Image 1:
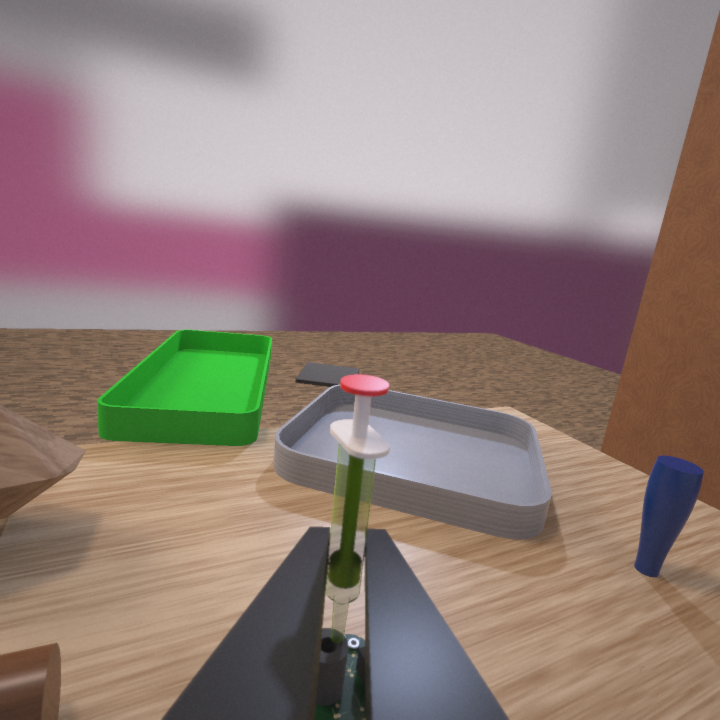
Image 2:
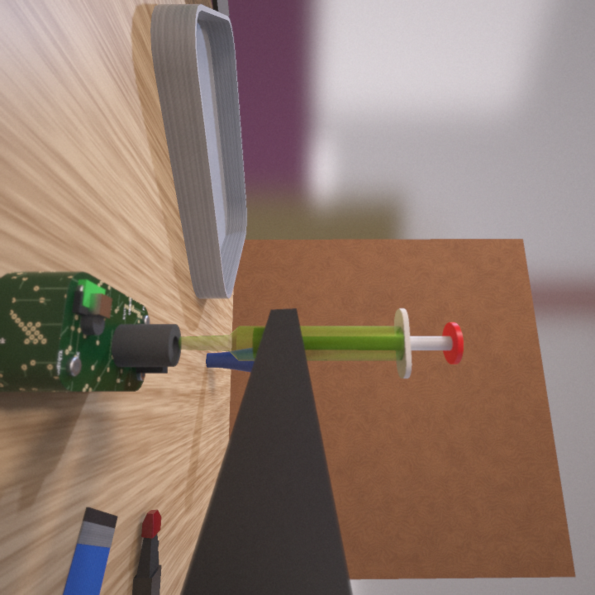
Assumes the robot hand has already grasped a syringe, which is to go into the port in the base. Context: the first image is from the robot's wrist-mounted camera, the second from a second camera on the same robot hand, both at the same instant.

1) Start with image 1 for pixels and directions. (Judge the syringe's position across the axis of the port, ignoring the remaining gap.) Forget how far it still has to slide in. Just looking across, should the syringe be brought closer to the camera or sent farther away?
closer
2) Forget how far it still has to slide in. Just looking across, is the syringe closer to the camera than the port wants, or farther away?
farther away
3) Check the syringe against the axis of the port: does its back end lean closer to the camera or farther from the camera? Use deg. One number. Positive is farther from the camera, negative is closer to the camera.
-1
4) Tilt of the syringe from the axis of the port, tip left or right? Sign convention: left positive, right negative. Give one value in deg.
-1
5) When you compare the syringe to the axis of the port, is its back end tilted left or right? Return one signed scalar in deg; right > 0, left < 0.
-1
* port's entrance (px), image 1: [327, 644]
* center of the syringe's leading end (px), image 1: [337, 637]
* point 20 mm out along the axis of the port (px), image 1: [334, 589]
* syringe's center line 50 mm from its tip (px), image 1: [352, 494]
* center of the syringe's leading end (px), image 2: [180, 343]
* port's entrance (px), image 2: [175, 345]
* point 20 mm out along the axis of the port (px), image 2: [243, 344]
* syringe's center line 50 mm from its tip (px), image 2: [344, 343]
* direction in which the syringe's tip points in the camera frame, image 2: [-1.00, 0.00, 0.01]
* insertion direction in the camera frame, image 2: [-1.00, 0.01, -0.01]
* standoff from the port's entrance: 1 mm
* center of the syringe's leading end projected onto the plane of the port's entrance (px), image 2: [179, 343]
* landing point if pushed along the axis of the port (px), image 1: [337, 638]
